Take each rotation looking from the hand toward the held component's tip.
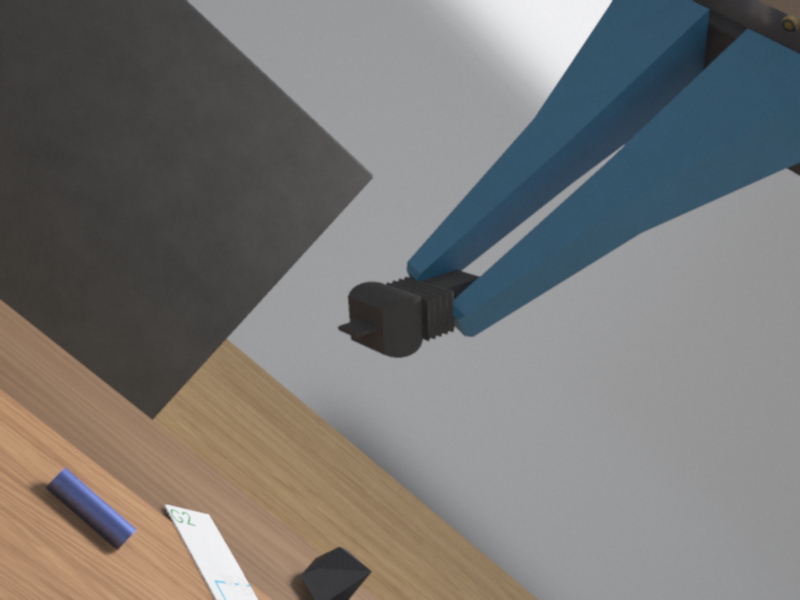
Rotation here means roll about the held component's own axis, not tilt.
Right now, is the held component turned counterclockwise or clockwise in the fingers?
clockwise
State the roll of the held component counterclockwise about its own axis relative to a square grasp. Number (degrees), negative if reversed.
-24
